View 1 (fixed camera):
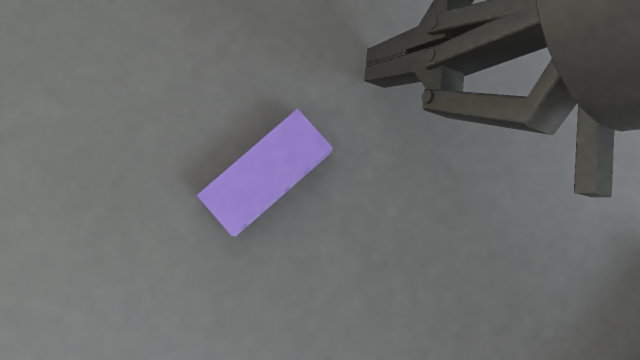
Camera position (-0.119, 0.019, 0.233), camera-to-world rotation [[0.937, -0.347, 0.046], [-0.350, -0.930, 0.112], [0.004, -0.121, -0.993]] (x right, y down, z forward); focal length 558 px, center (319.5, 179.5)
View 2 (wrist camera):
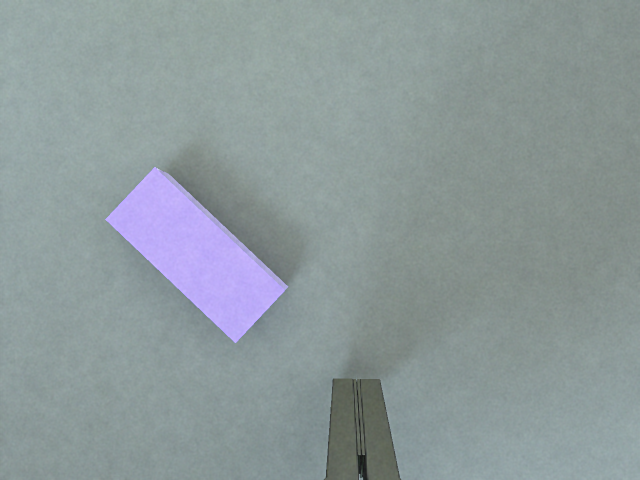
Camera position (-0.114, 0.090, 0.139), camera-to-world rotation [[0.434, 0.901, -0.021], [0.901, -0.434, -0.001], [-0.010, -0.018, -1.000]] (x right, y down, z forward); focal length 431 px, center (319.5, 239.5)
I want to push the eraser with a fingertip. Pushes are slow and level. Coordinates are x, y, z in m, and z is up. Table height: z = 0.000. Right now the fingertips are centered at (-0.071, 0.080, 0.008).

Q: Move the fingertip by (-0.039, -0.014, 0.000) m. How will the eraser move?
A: It slides along with almost no turn.
